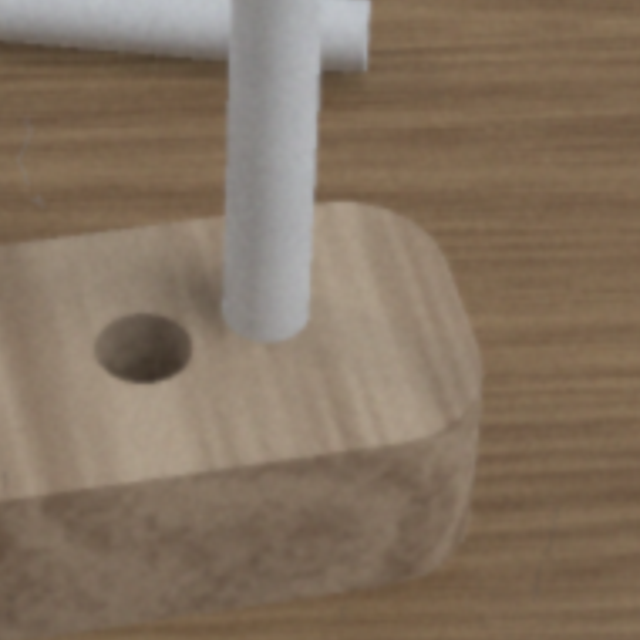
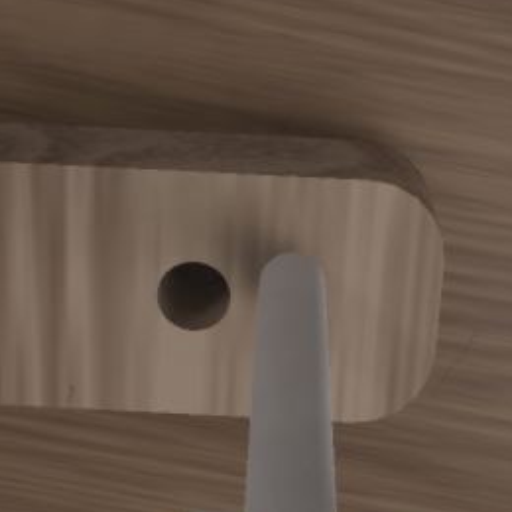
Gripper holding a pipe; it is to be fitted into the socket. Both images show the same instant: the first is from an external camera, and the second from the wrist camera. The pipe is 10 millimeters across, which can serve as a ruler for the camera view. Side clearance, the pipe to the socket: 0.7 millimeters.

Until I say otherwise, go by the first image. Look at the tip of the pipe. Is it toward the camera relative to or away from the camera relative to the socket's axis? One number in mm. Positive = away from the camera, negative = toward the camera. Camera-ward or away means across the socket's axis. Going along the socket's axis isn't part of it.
+6.3
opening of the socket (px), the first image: (143, 348)
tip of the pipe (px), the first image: (265, 311)
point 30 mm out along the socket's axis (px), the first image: (145, 155)
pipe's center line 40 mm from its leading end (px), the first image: (274, 50)
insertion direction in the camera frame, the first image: [-0.02, 0.79, 0.61]
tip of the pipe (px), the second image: (292, 283)
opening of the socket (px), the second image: (193, 296)
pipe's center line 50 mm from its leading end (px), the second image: (291, 422)
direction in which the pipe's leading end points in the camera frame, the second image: [0.03, -0.38, 0.92]
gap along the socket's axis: 0.1 mm
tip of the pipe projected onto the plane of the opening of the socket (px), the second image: (292, 282)
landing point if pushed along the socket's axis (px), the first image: (265, 312)
